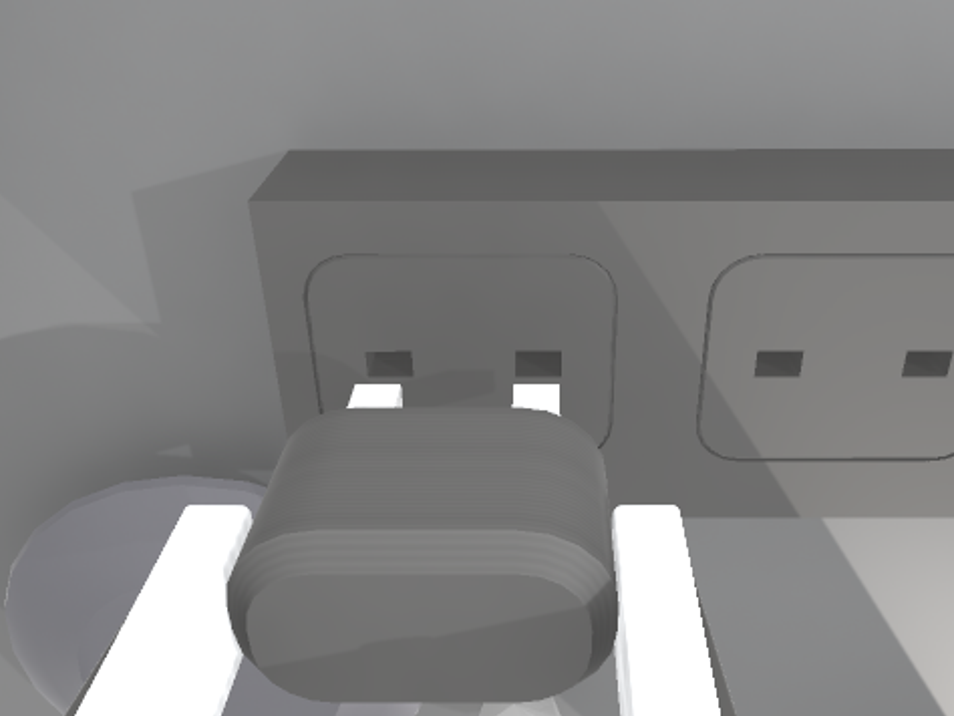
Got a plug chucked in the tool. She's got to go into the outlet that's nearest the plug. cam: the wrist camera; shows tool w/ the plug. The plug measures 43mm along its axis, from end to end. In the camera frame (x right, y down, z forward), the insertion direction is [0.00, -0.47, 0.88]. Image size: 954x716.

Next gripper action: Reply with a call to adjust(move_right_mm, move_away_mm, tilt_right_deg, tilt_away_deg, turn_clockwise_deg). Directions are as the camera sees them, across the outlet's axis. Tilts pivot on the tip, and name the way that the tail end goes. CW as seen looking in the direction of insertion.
adjust(0.2, -0.2, 0, 0, 0)
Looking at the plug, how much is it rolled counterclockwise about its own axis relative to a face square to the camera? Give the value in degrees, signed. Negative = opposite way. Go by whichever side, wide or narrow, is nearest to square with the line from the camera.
10
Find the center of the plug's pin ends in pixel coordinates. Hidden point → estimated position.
(458, 394)
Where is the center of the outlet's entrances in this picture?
(463, 364)
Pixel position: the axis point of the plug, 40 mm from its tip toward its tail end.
(424, 618)
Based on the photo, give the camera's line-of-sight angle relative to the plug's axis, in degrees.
34°
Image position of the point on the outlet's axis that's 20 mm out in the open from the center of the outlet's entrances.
(451, 447)
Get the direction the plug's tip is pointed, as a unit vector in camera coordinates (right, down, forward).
[0.00, -0.47, 0.88]
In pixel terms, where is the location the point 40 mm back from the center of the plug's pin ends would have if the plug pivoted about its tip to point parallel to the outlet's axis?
(424, 617)
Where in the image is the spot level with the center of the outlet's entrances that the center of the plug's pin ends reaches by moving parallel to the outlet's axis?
(462, 365)
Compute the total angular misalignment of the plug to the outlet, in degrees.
0°
